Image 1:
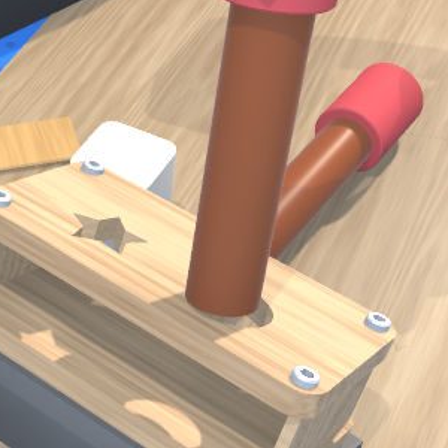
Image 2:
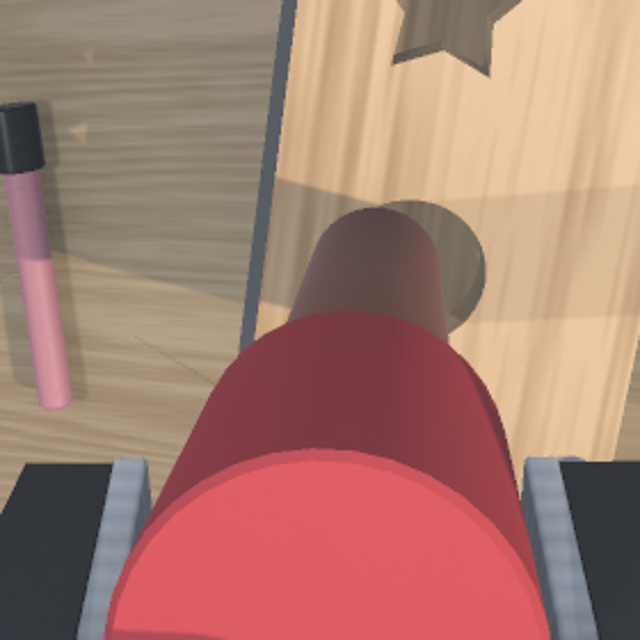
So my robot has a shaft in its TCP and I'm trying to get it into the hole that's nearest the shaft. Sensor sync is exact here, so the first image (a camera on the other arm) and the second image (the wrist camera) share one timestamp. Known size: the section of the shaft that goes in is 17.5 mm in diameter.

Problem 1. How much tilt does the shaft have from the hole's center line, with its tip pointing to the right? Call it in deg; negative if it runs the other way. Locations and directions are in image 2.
+3

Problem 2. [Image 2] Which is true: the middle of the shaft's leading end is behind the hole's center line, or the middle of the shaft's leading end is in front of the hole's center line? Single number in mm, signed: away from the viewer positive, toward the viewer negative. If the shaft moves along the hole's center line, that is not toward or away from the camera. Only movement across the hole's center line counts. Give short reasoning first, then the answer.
Image 2: tip at (375, 271), hole at (408, 273)
Image 1: tip at (222, 298), hole at (230, 302)
Let g be the gap along the axis, d the offset away from image 2's camera, and s the offset to the right in image 2
s ≈ -4.4 mm
In image 2 it looks -1.0 mm out along the axis: 0.37 g + 0.93 d + 0.03 s = -1.0
In image 1 it looks 0.3 mm out along the axis: 0.89 g - 0.03 d + 0.45 s = 0.3
Solving: g = 2.5 mm, d = -1.9 mm
Answer: -1.9

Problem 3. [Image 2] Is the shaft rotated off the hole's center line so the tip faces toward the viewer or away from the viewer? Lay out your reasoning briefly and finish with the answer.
Tip at (375, 271)
50 mm back along its center line: (361, 384)
If it were straight, that would be at (395, 461)
The difference has a component of 76.7 px toward the viewer
At about 9.52 px/mm, that's 76.7 / 9.52 = 8.1 mm
Its rear end leans asin(8.1 / 50) = 9° that way, so its tip points away from the viewer
Answer: Away
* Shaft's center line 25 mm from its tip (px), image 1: (239, 200)
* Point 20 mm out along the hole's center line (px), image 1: (258, 229)
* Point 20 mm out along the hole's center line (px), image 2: (419, 333)
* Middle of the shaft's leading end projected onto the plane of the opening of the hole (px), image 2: (374, 265)
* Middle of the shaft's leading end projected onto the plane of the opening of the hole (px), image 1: (218, 307)

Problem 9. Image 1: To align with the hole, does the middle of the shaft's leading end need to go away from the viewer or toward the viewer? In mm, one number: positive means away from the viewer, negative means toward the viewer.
+4.2

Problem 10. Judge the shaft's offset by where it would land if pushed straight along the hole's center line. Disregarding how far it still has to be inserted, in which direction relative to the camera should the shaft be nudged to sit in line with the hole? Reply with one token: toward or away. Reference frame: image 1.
away

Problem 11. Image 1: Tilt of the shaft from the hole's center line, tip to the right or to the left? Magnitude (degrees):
9° right

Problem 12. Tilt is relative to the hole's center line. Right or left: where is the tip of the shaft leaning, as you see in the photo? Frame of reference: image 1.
right
